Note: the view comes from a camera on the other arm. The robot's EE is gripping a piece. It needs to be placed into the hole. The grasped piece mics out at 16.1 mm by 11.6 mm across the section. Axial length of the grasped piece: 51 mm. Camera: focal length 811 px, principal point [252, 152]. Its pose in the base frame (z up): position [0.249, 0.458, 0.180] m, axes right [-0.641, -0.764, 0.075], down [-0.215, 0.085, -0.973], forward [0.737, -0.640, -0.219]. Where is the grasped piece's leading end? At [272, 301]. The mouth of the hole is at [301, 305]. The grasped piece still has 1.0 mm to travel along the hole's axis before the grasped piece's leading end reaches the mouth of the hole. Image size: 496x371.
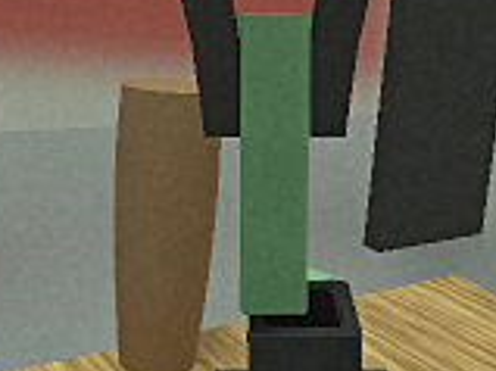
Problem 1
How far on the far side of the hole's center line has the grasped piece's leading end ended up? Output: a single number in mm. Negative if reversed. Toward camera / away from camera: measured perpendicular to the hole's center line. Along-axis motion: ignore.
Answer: -0.7

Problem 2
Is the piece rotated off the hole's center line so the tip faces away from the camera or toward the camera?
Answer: toward

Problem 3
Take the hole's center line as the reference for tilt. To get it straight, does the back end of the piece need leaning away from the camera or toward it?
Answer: Toward the camera

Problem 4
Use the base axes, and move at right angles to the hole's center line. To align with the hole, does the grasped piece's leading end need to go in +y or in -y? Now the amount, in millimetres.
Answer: 4.3 mm -y

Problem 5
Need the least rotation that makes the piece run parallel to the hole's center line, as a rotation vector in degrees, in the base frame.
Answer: [-4, -4, 0]

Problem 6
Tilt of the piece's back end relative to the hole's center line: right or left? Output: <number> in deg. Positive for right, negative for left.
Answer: 0

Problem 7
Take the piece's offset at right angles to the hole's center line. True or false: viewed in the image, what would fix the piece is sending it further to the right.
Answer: True

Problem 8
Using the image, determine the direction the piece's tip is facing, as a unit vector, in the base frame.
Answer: [-0.12, 0.01, -0.99]

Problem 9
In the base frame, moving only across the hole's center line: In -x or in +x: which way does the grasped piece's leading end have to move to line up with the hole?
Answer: -x
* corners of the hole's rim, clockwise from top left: [266, 286], [332, 286], [341, 325], [267, 325]
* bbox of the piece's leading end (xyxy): [241, 288, 305, 315]
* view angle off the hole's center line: 66°
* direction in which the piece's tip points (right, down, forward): [0.00, 0.99, 0.12]
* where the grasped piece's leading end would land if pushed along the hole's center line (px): [272, 306]
